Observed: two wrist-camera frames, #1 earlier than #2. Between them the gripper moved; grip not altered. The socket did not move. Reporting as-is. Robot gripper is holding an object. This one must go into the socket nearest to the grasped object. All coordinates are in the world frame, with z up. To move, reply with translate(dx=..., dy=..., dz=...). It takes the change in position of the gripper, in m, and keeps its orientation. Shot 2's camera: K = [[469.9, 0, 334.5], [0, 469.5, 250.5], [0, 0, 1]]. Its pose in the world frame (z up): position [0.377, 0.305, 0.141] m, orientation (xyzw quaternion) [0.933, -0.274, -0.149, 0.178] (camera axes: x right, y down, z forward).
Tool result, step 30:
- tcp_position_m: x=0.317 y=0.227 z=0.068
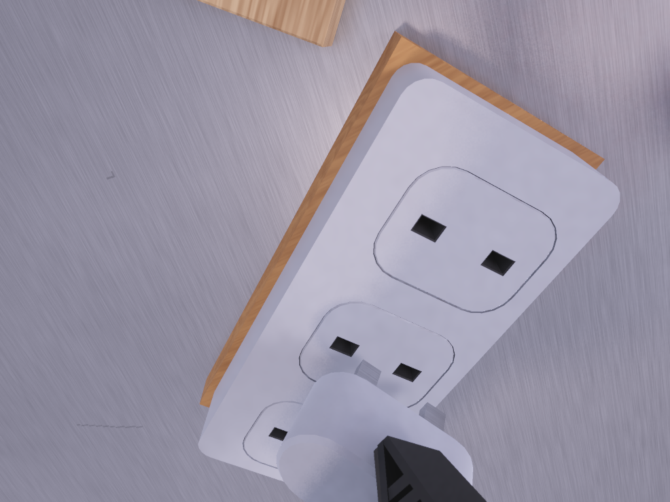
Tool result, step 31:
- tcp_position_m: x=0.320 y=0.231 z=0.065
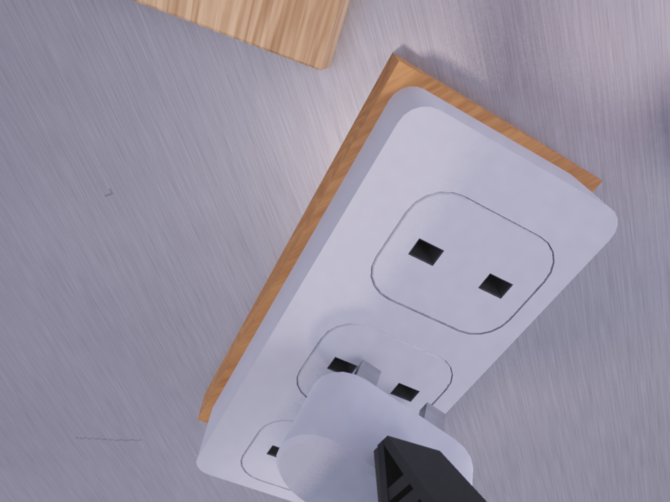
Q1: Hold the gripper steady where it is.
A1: translate(dx=0.000, dy=0.000, dz=0.000)

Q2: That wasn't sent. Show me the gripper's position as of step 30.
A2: x=0.317 y=0.227 z=0.068
